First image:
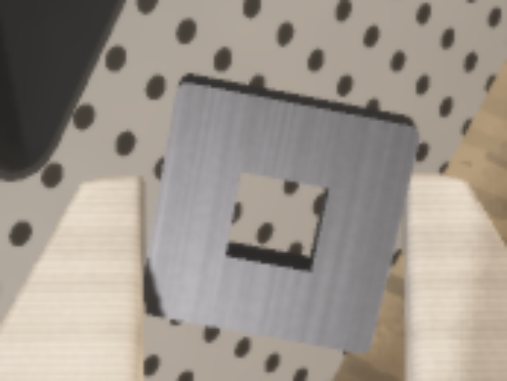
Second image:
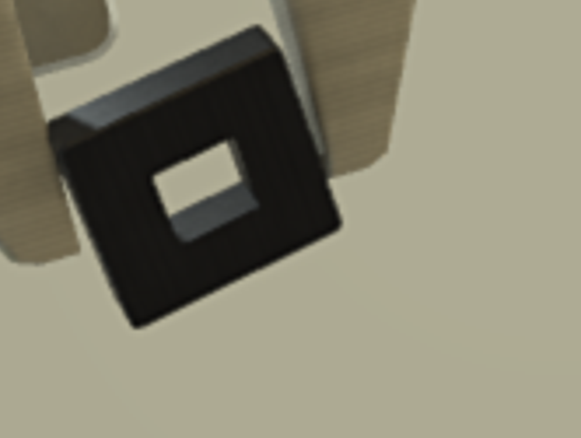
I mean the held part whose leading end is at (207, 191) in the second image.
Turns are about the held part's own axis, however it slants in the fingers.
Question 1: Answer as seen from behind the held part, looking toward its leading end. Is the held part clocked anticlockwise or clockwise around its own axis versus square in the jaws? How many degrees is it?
clockwise, 11 deg
